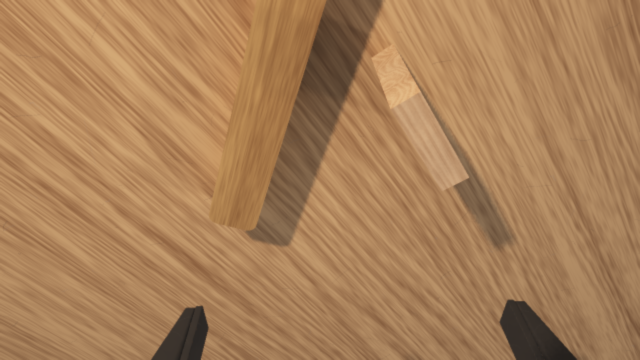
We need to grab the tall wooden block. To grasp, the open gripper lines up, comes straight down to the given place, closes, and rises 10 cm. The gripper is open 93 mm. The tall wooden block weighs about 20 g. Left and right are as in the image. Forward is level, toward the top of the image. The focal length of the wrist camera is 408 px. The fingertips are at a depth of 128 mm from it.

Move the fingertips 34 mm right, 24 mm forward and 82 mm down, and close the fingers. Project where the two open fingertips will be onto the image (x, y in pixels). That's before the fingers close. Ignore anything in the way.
(314, 129) and (521, 124)

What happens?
It's held firmly, and lifts cleanly.
